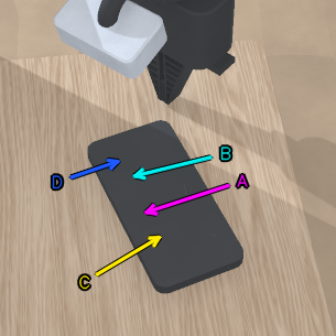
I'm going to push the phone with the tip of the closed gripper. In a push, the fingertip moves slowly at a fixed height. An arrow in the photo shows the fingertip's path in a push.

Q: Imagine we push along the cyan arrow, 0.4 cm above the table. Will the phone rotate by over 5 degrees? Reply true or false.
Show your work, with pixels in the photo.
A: The push goes from (210, 157) to (135, 175).
In the photo, it goes mostly left.
The center of mass is at (162, 202).
The push's line passes above the center of mass.
Pushing left, above the center of mass, turns it counterclockwise.
Answer: true
